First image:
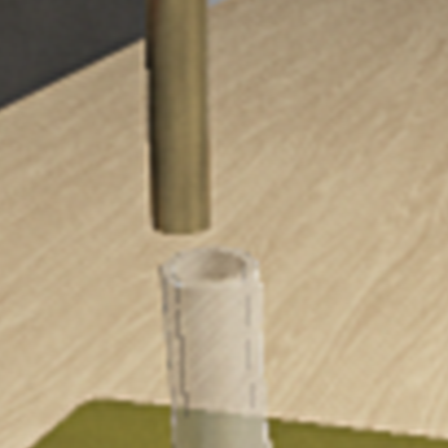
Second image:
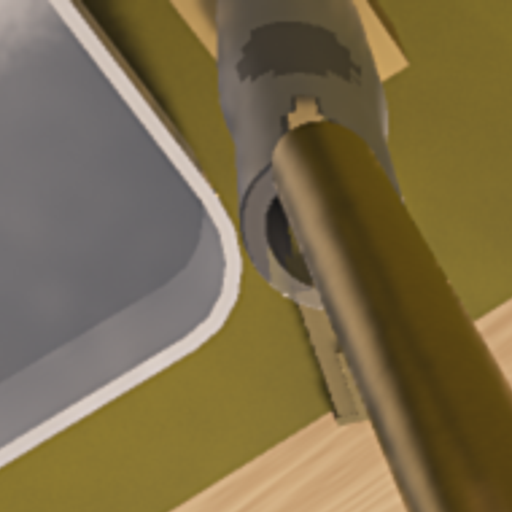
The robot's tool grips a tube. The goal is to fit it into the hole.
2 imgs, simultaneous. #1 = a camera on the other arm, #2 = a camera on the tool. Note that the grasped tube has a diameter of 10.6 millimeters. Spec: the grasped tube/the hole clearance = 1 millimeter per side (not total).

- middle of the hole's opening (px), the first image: (209, 265)
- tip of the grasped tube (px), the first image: (180, 225)
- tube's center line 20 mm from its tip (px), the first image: (178, 113)
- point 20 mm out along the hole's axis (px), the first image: (202, 157)
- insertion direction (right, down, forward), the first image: [0.06, 0.84, 0.54]
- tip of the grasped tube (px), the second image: (327, 175)
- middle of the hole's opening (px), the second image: (328, 234)
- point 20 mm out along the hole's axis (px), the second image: (340, 304)
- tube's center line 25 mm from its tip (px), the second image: (367, 255)
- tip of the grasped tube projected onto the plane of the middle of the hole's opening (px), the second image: (324, 159)
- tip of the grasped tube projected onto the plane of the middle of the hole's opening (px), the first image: (182, 252)
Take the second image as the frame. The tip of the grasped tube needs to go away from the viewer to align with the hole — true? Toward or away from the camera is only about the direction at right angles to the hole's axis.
yes
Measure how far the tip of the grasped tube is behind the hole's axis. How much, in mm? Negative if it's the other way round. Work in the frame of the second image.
-7.8
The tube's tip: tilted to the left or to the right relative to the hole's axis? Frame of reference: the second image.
left
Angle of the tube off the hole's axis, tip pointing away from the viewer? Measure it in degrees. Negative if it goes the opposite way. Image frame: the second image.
1
